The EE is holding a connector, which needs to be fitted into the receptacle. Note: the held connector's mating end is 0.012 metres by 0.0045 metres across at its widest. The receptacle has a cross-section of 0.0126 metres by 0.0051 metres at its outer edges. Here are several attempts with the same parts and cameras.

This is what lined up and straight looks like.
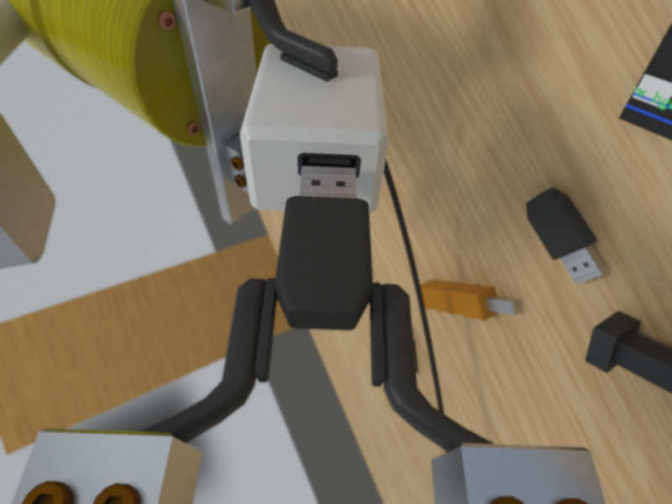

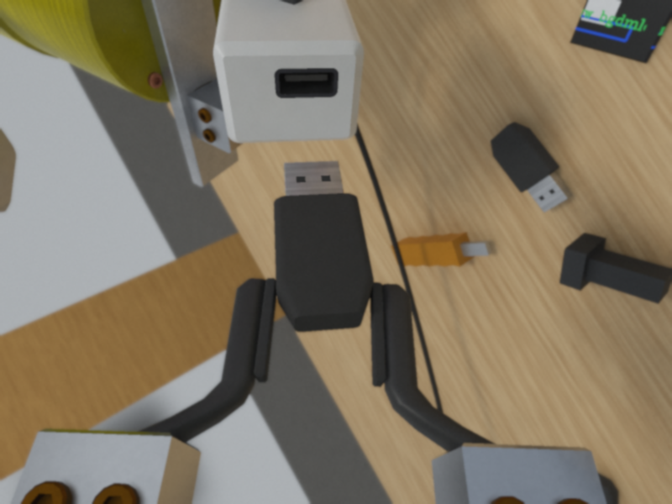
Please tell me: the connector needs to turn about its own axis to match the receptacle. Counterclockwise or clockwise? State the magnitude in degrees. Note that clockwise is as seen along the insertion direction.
0.0°

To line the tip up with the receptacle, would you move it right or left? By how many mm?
right, 1.6 mm

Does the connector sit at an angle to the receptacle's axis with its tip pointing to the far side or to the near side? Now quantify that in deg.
near side, 3.1°

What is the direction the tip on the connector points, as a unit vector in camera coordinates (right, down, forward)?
[-0.11, -0.79, 0.60]

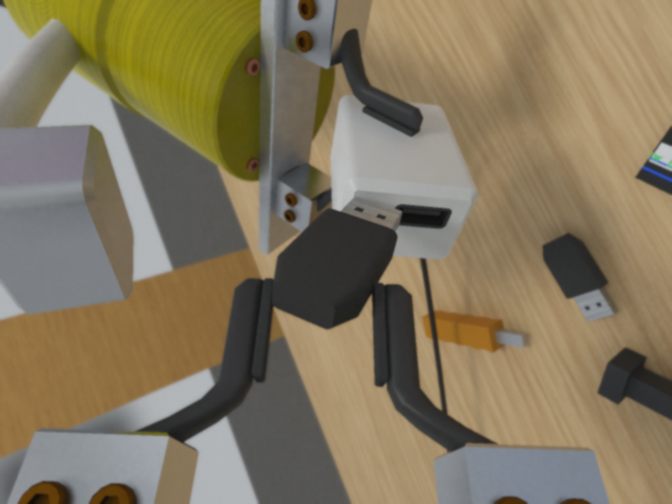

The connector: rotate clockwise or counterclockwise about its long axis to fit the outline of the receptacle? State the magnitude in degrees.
clockwise, 2.6°

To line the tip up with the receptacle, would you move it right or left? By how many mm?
right, 10.2 mm

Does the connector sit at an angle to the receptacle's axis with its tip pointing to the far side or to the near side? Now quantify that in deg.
far side, 21.0°

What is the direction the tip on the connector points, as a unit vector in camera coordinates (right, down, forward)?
[0.41, -0.48, 0.77]

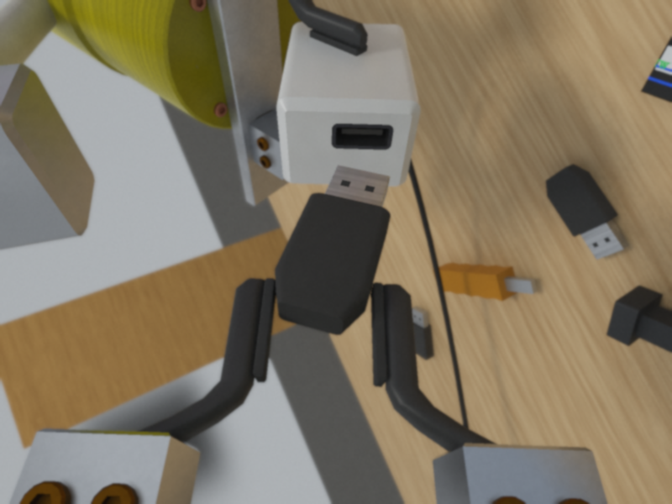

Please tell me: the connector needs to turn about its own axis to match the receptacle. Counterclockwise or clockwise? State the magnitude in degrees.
counterclockwise, 1.2°

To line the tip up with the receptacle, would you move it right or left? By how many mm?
right, 0.2 mm

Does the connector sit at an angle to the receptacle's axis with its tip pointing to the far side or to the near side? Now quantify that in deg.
far side, 1.9°

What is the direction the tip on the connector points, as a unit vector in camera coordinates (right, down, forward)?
[0.28, -0.73, 0.62]

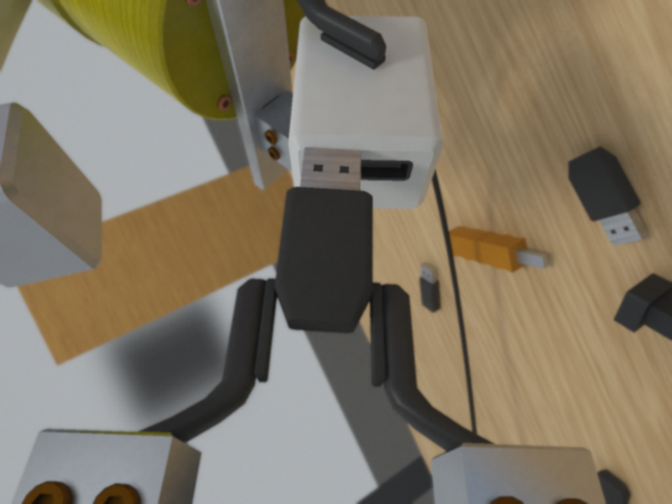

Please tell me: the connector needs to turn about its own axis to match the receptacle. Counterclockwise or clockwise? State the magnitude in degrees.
counterclockwise, 2.0°

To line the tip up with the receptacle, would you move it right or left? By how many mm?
right, 10.3 mm

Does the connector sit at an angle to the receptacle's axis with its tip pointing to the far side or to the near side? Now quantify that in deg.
far side, 0.2°

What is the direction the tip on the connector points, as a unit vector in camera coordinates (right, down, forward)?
[0.05, -0.88, 0.48]

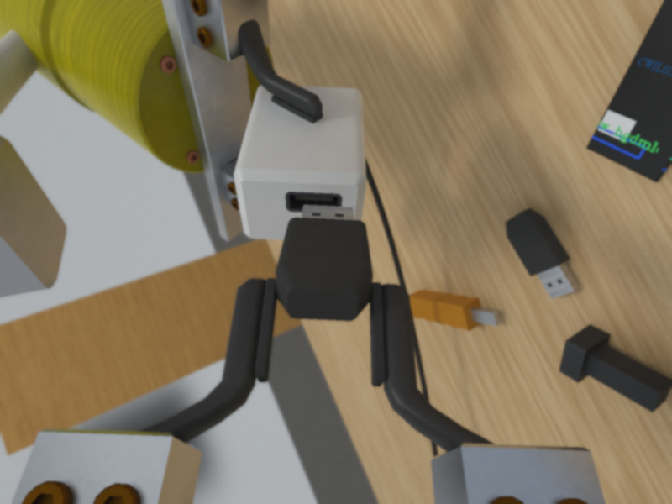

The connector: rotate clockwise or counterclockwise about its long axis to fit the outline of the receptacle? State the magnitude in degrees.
0.0°

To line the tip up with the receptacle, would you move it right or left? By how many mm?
left, 3.7 mm

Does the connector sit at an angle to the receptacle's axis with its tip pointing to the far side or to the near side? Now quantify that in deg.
far side, 21.5°

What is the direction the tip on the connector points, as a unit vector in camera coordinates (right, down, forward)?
[0.01, -0.47, 0.88]

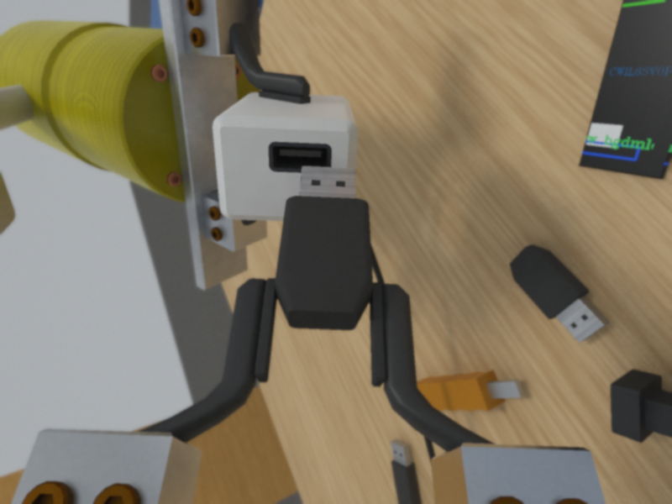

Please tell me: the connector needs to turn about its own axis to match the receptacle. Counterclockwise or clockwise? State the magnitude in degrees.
0.0°

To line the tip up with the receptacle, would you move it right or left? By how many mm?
left, 6.9 mm

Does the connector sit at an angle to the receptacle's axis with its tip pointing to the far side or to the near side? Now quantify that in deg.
near side, 21.8°

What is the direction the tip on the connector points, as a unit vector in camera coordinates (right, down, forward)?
[0.02, -0.76, 0.65]

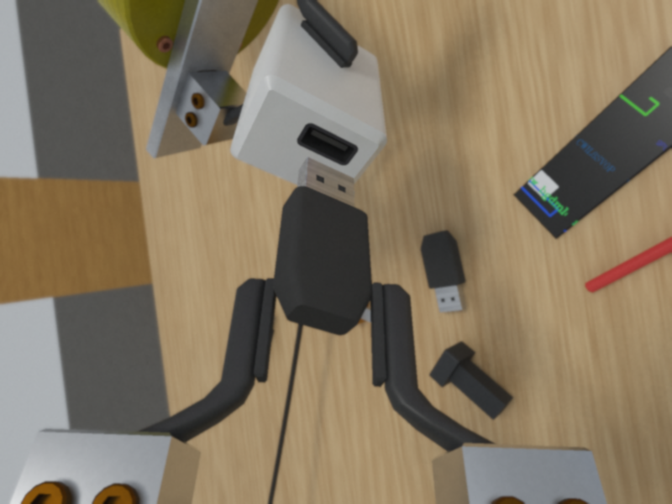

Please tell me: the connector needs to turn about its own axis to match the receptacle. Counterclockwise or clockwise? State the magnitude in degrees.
0.0°

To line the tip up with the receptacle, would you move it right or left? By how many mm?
0.0 mm

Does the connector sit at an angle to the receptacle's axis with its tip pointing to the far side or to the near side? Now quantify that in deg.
near side, 0.2°

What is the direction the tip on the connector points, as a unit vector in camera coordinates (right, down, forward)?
[0.01, -0.76, 0.64]
